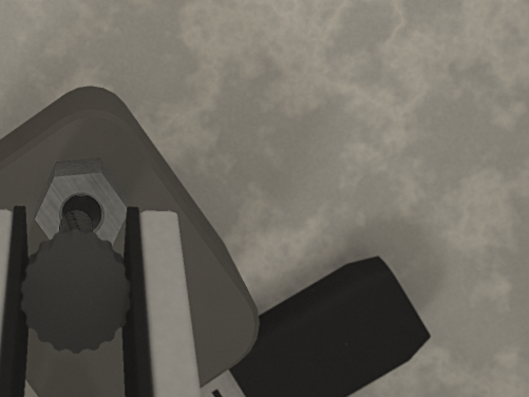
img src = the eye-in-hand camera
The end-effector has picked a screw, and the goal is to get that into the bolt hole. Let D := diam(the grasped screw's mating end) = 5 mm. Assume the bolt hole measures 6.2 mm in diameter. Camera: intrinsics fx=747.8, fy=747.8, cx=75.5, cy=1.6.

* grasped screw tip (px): (75, 226)
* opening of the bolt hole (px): (81, 214)
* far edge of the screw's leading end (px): (75, 243)
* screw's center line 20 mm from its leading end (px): (75, 264)
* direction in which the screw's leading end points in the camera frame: [0.00, 0.07, 1.00]
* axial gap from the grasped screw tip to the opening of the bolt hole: 4.8 mm
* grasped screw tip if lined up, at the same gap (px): (81, 225)
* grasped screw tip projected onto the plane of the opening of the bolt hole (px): (76, 215)
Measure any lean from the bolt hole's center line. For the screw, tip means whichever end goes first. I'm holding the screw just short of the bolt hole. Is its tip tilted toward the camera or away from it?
Away from the camera.
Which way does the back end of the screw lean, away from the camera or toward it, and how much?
Toward the camera, 7 degrees.
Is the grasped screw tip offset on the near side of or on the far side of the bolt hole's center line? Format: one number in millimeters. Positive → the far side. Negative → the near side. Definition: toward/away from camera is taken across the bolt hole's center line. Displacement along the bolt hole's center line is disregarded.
0.1
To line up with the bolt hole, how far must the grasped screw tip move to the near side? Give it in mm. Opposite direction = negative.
0.1
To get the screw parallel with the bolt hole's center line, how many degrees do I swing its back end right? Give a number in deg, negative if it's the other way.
0
